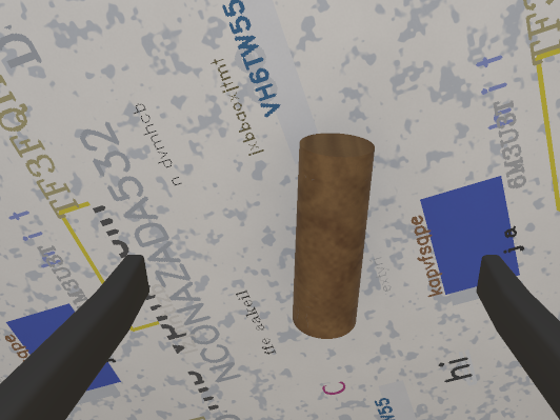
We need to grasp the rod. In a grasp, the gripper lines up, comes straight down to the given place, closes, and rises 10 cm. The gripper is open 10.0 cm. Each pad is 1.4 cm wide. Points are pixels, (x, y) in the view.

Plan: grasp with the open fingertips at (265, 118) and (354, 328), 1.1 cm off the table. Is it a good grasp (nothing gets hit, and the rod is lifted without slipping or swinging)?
Yes.
